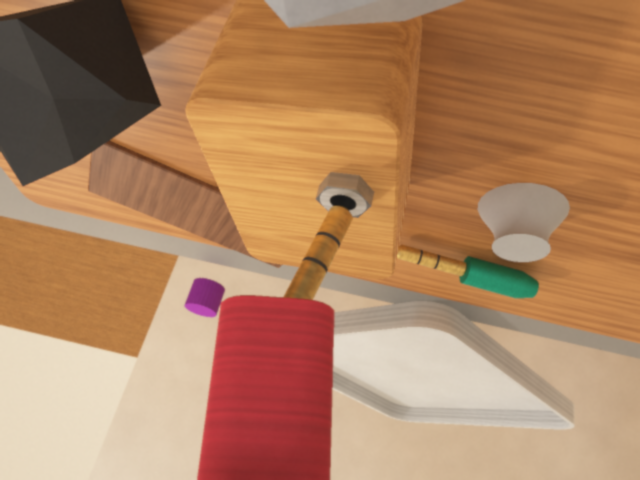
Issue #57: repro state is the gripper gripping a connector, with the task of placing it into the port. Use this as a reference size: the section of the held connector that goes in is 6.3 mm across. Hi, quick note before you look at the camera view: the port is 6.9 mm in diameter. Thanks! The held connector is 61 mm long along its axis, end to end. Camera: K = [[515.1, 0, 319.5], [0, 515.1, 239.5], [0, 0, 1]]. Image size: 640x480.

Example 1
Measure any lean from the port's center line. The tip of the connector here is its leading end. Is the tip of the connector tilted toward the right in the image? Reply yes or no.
yes

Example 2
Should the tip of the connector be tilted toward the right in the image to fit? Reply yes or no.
no
